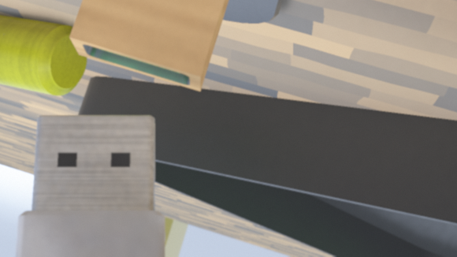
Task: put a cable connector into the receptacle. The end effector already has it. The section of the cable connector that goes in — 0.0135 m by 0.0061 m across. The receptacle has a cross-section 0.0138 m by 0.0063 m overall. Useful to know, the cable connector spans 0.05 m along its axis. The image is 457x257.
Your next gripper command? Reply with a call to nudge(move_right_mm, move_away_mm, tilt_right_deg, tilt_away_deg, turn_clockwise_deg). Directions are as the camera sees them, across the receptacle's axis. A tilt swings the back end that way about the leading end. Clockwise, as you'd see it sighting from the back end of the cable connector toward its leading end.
nudge(2.3, 4.7, -16, 14, 0)
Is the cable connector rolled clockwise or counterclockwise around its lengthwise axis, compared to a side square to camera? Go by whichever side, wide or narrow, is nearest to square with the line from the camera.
counterclockwise
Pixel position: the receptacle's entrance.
(136, 65)
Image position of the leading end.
(97, 123)
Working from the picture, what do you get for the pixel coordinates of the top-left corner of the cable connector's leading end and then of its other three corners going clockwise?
(36, 114), (154, 114), (155, 132), (42, 132)
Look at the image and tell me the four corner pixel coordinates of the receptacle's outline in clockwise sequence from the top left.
(81, 43), (189, 75), (190, 86), (87, 55)
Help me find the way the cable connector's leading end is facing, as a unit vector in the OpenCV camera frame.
[0.00, -0.90, 0.44]
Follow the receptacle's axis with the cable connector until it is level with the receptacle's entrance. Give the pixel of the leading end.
(121, 52)
